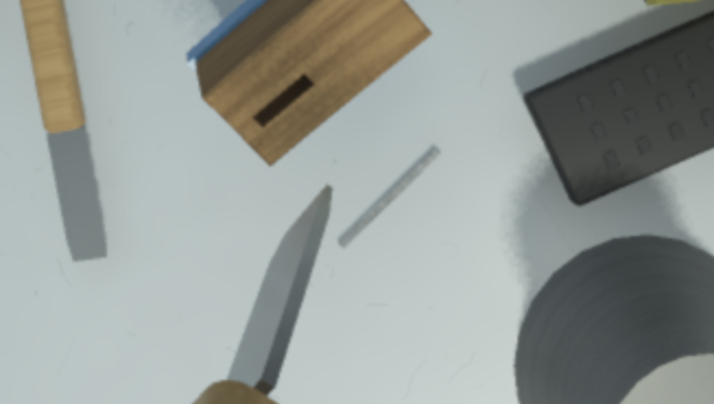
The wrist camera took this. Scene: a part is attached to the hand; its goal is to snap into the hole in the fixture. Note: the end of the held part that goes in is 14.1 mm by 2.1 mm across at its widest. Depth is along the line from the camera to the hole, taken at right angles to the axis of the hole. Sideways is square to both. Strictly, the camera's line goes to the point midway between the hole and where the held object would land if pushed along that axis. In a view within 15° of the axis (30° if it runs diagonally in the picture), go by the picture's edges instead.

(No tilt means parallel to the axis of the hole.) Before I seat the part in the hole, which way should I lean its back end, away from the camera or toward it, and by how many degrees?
Toward the camera, by 3.0 degrees.
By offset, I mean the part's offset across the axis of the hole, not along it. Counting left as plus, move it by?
-3 mm
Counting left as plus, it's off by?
3 mm
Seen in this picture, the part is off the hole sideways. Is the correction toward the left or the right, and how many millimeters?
Toward the right, 3 mm
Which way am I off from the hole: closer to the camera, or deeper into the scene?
Closer to the camera.
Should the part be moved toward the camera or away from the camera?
away from the camera
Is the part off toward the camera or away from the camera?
toward the camera
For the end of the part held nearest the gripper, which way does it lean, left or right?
left
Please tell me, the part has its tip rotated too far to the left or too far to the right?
Too far to the right.
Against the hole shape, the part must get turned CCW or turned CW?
CW
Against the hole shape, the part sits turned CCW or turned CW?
CCW
